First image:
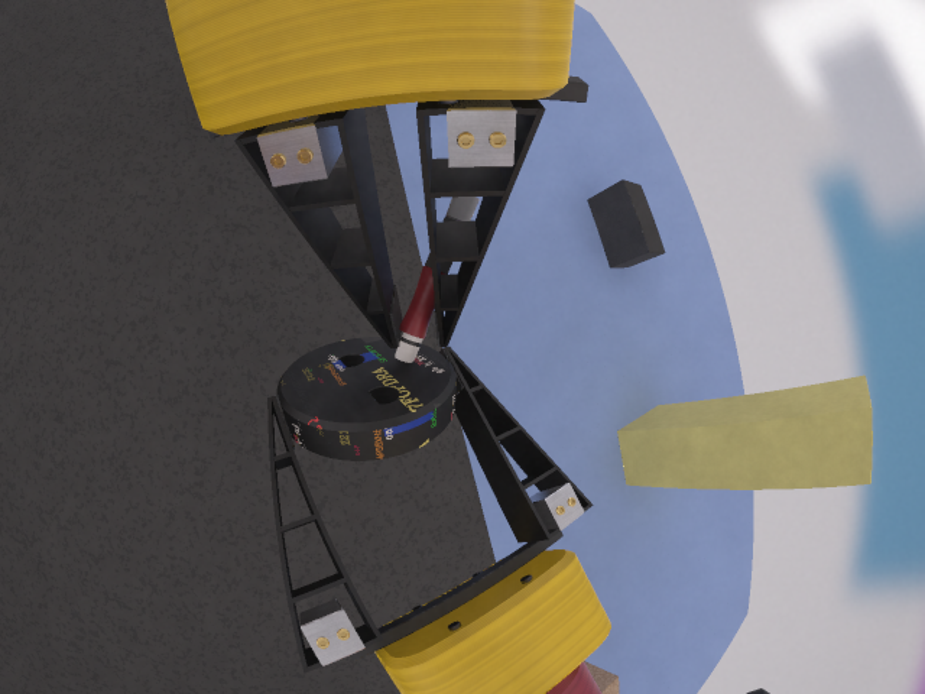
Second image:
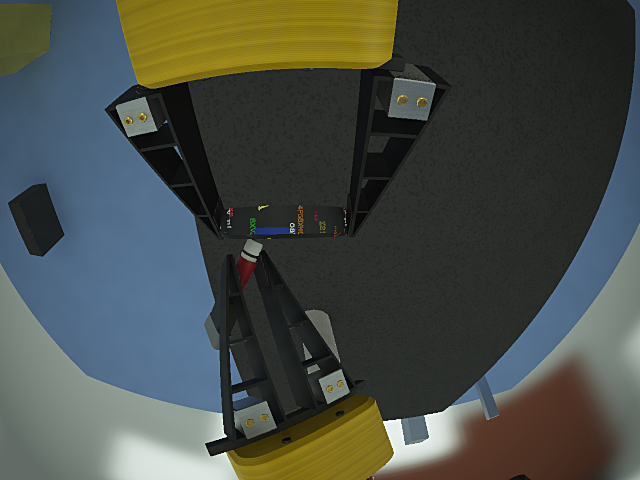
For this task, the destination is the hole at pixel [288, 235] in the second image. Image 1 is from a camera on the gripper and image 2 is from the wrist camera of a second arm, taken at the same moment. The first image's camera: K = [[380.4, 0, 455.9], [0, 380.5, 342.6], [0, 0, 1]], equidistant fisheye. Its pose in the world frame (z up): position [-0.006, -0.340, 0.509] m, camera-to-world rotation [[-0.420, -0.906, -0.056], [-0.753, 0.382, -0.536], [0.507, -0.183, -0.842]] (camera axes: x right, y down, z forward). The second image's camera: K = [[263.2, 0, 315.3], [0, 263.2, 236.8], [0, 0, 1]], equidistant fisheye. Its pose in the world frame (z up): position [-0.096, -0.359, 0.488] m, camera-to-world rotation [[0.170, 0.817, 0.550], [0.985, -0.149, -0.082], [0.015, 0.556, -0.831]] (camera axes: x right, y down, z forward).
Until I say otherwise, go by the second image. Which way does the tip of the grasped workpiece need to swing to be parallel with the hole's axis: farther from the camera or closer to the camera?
farther
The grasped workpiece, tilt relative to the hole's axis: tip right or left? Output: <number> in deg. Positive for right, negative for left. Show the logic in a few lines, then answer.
Tip at (256,240)
50 mm back along its center line: (226,307)
If it were straight, that would be at (260,317)
The difference has a component of 33.7 px left
At about 1.49 px/mm, that's 33.7 / 1.49 = 22.6 mm
Its rear end leans asin(22.6 / 50) = 27° that way, so its tip points right
So: 27
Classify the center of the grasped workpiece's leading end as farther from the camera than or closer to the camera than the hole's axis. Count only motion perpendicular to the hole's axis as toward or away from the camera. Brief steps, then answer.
The second image: tip at (256,240), hole at (288,235)
The first image: tip at (401,358), hole at (350,360)
Let g be the gap along the axis, d the offset away from the second image's camera, and s the offset to the right in the second image
s ≈ -20.8 mm
In the second image it looks 2.8 mm out along the axis: 1.0 g - 0.03 d = 2.8
In the first image it looks -1.9 mm out along the axis: 0.89 g + 0.44 d - 0.07 s = -1.9
Solving: g = 2.4 mm, d = -12.5 mm
So: closer
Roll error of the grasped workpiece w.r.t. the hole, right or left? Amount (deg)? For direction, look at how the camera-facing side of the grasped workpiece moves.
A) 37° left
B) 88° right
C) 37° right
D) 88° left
C
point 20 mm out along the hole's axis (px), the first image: (346,319)
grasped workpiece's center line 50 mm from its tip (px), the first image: (443,253)
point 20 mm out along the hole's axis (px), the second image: (289,265)
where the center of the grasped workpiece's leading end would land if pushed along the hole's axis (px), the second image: (256,237)
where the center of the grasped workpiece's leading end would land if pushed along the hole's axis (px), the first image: (402,363)
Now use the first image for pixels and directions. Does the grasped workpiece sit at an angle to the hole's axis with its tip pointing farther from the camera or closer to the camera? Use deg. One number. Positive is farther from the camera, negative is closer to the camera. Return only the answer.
-13
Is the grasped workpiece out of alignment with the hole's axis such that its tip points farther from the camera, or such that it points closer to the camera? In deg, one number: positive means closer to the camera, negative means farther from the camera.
13
